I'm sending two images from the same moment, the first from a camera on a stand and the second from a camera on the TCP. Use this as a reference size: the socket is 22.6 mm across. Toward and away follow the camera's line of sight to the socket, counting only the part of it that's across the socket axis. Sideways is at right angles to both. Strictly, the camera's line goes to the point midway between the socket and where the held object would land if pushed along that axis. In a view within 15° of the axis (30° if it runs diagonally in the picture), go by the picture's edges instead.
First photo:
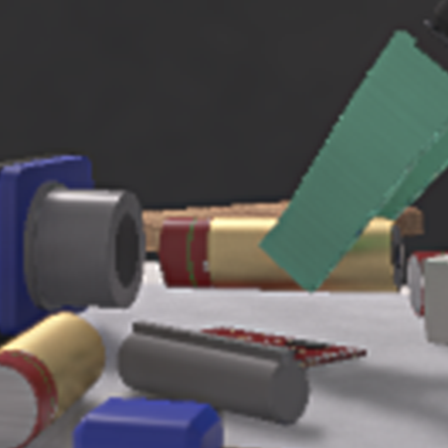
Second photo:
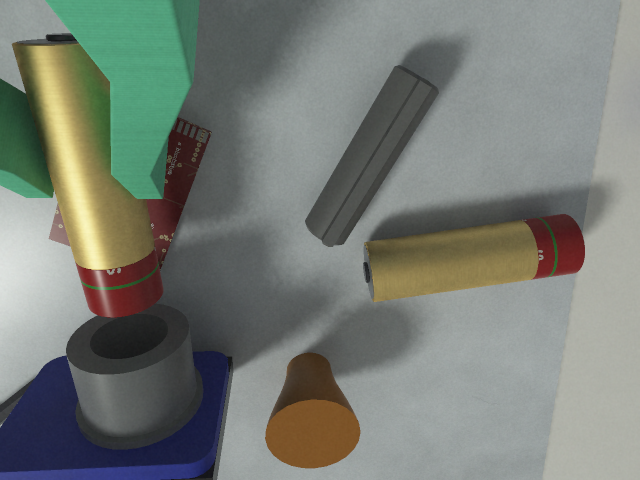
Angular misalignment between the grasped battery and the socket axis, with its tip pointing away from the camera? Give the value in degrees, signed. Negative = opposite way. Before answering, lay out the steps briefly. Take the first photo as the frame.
If it were straight, the grasped battery would be seen about 72° from end-on
It's seen about 73° from end-on
Its back end leans 73 - 72 = 1° away from the camera, so its tip points toward the camera
=> -1
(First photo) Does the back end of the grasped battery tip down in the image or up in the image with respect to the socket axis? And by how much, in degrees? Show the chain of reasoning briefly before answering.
Tip at [167, 253]
50 mm back along its center line: [329, 255]
If it were straight, that would be at [328, 261]
The difference has a component of 6.1 px up in the image
At about 3.51 px/mm, that's 6.1 / 3.51 = 1.7 mm
Its back end leans asin(1.7 / 50) = 2° that way, so its tip points down in the image
=> Up, 2 degrees
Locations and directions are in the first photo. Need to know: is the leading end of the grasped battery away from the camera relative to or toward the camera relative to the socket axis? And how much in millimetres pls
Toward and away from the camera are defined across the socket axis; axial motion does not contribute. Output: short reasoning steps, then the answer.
The first photo: tip at [167, 253], socket at [127, 250]
The second photo: tip at [126, 296], socket at [130, 334]
Let g be the gap along the axis, d the offset away from the first photo's camera, and s the offset downward in the first photo
s ≈ 0.2 mm
In the first photo it looks 12.6 mm out along the axis: 0.94 g + 0.34 d = 12.6
In the second photo it looks 1.2 mm across the axis (right is positive): -0.87 d + 0.5 s = 1.2
Solving: g = 13.9 mm, d = -1.3 mm
=> Toward, 1.3 mm
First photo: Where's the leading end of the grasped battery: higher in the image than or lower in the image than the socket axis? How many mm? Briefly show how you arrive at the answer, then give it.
Tip at [167, 253], socket at [127, 250]
Gap along the axis ≈ 13.8 mm
Pushed straight in, it lands at [125, 250]
Its miss has a component of 0.7 px down in the image
Scale that way ≈ 3.34 px/mm
Offset = 0.7 / 3.34 = 0.2 mm
=> Lower, 0.2 mm
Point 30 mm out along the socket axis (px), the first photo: [220, 255]
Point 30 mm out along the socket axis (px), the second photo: [112, 248]
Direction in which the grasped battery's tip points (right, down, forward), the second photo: [0.01, 0.89, 0.46]
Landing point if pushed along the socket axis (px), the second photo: [134, 334]
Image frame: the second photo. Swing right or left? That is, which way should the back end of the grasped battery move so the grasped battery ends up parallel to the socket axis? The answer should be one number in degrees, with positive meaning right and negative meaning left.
2
